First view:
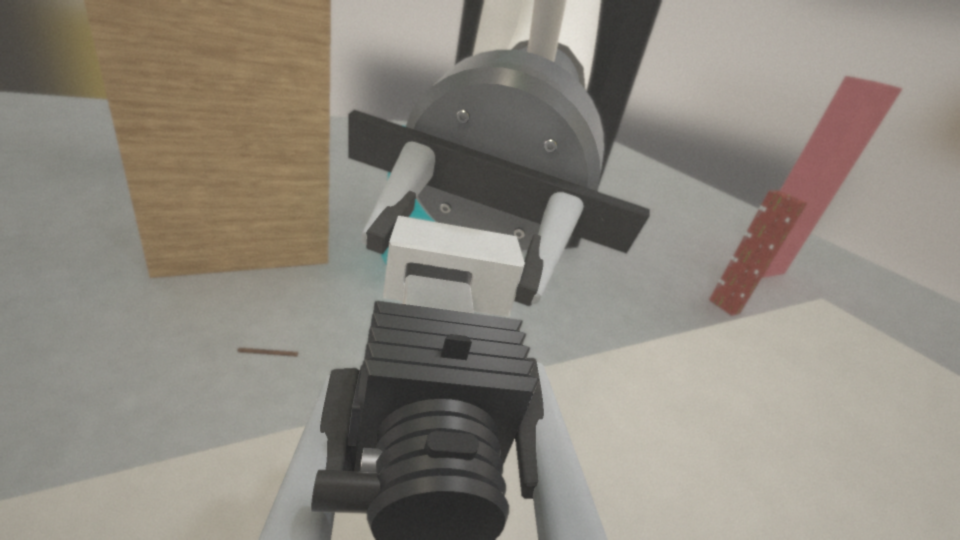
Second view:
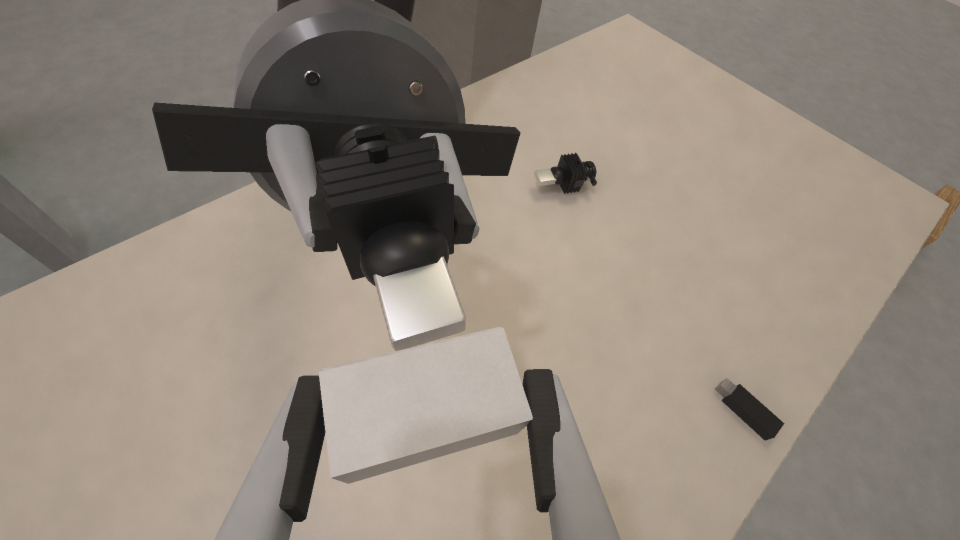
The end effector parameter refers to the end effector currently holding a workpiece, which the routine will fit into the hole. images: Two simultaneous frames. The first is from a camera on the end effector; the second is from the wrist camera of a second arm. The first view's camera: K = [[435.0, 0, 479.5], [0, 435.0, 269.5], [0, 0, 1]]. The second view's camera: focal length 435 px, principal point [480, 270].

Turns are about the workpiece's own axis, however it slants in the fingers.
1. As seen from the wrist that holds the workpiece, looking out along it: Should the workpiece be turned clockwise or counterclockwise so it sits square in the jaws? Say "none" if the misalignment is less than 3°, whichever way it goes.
Counterclockwise

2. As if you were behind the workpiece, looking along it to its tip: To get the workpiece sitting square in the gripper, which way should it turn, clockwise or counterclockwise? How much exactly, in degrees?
15.3° counterclockwise

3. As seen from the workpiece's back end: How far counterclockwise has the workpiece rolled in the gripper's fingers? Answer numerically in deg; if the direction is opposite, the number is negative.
-15.3

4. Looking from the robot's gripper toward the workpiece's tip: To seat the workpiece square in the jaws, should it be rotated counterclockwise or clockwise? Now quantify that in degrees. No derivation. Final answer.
15.3° counterclockwise

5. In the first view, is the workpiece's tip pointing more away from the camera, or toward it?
Away
